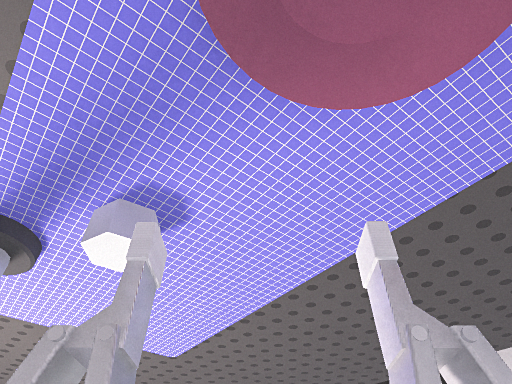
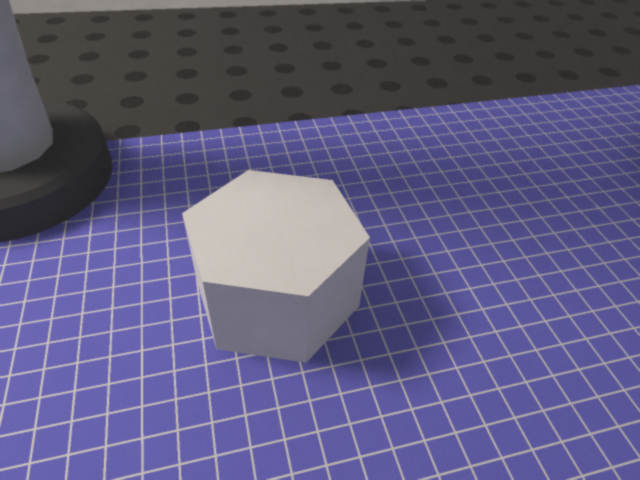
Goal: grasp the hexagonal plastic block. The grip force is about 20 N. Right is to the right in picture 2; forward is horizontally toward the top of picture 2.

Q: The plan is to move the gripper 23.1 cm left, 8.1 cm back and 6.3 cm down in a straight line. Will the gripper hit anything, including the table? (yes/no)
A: no
